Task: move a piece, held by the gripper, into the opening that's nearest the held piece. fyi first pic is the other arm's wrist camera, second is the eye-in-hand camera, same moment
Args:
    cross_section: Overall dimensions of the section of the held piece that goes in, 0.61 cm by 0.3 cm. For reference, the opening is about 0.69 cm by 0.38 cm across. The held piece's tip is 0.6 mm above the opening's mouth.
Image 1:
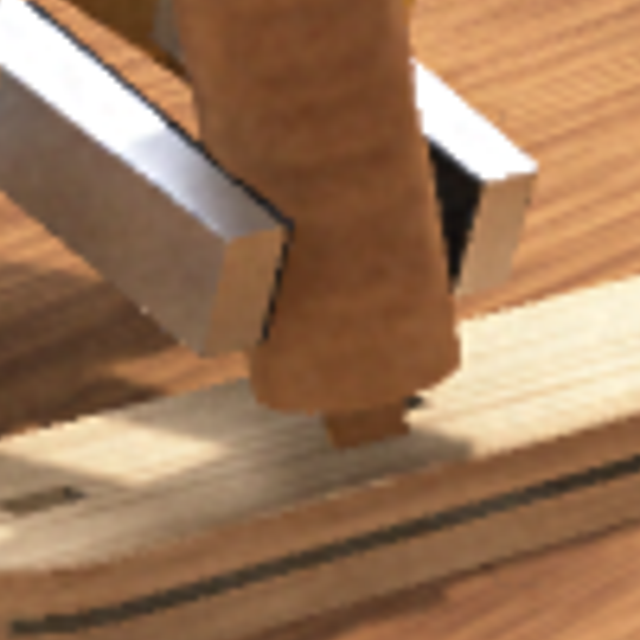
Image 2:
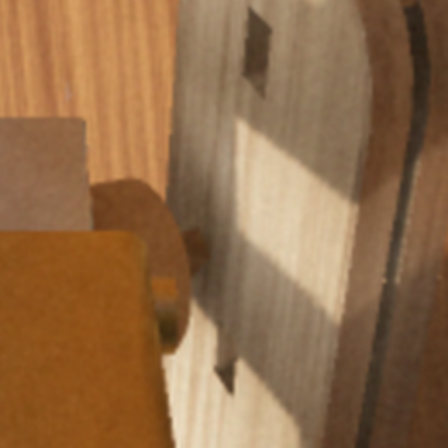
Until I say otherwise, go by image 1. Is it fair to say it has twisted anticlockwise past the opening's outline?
No
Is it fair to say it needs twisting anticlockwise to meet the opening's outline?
Yes
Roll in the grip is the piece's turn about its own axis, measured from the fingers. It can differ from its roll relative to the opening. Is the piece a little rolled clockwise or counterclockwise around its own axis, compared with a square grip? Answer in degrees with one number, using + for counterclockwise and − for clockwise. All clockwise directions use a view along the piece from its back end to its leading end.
-26
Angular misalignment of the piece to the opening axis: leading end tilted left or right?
right
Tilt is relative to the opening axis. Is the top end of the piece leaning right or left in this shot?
Left.
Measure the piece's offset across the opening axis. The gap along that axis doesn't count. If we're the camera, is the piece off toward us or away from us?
toward us
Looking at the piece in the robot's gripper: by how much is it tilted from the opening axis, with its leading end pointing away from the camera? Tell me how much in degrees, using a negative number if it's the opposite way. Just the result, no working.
2
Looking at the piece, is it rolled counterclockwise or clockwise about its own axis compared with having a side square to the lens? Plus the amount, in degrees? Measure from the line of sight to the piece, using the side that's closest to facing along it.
Unclear from this view: somewhere between 5 deg clockwise and 34 deg counterclockwise. I'd look again from closer, or from another side.
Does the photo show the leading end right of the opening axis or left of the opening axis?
left
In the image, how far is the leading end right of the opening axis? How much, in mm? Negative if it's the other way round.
-1.7
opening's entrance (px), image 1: (388, 407)
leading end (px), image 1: (368, 437)
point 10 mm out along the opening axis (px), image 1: (385, 290)
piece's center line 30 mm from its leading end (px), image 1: (301, 77)
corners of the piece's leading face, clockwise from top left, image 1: (327, 440), (401, 423), (410, 434), (335, 452)
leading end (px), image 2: (193, 256)
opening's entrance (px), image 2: (225, 359)
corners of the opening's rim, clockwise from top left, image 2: (218, 318), (238, 346), (232, 400), (213, 371)
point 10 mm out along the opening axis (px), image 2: (128, 388)
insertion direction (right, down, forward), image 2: [0.93, -0.19, 0.31]
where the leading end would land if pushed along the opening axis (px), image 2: (198, 254)
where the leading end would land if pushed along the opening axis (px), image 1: (368, 444)
